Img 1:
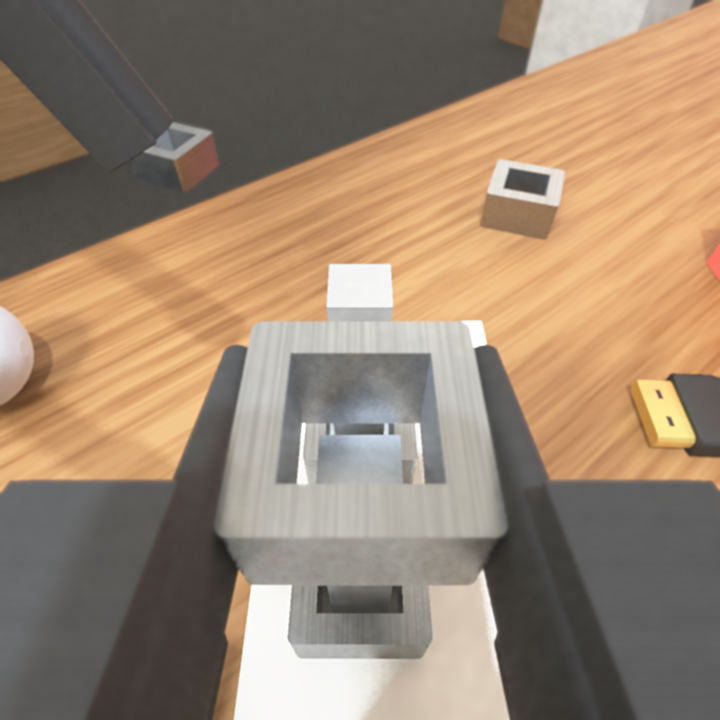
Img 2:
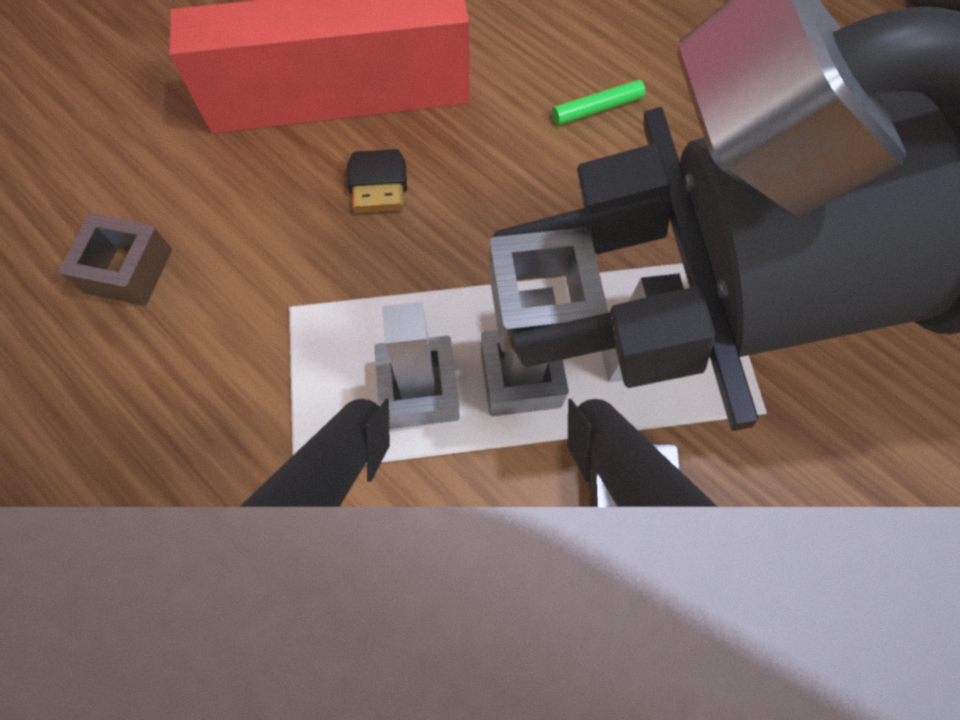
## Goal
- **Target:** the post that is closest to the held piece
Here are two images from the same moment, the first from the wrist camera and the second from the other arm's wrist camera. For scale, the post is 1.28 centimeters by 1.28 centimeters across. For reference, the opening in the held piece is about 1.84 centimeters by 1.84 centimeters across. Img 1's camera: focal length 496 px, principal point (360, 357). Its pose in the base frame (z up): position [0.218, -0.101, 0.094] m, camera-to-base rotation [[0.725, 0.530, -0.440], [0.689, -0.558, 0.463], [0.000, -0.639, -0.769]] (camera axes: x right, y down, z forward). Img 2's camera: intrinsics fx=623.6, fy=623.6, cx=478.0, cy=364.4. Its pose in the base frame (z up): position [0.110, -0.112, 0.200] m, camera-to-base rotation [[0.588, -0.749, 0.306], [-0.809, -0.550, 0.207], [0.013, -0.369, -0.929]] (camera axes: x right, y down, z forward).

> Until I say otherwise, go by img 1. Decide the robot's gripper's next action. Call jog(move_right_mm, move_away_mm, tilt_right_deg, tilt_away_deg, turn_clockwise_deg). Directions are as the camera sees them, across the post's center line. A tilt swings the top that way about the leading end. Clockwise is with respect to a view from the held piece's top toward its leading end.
jog(-0.2, 1.6, 0, 0, 0)
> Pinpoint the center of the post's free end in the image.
(359, 472)
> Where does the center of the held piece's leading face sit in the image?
(360, 477)
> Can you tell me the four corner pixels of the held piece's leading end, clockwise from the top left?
(270, 393), (451, 393), (478, 586), (243, 586)
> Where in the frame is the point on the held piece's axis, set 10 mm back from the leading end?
(360, 442)
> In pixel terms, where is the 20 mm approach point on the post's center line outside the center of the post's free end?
(359, 394)
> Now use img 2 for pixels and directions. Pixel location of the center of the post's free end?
(536, 307)
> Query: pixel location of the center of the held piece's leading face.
(541, 303)
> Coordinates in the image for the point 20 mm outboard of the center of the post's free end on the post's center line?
(543, 275)
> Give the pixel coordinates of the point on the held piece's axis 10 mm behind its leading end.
(545, 288)
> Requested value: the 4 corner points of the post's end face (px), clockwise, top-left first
(512, 291), (552, 287), (560, 323), (519, 328)
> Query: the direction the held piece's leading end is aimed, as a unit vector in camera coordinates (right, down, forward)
[-0.01, 0.37, 0.93]
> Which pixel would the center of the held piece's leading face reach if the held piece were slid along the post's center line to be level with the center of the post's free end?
(541, 306)
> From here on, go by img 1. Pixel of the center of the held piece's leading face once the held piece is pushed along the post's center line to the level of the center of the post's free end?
(360, 481)
